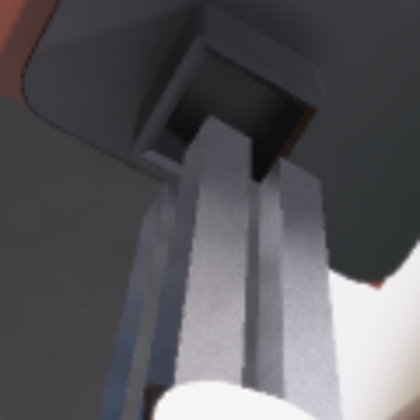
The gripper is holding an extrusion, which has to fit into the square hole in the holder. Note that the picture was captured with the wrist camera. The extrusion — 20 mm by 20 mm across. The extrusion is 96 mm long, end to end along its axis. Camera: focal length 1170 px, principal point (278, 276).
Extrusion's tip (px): (231, 198)
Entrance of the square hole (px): (228, 131)
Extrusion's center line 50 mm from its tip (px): (219, 368)
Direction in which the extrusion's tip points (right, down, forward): [-0.01, -0.46, 0.89]
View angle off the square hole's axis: 19.8 degrees
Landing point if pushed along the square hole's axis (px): (228, 131)
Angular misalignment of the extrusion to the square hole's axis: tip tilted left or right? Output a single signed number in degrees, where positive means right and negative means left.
2.7
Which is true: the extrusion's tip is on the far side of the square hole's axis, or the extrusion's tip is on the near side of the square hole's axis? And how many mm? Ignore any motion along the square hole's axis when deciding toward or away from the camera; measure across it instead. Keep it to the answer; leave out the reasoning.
0 mm
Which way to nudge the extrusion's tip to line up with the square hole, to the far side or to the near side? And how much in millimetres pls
0 mm
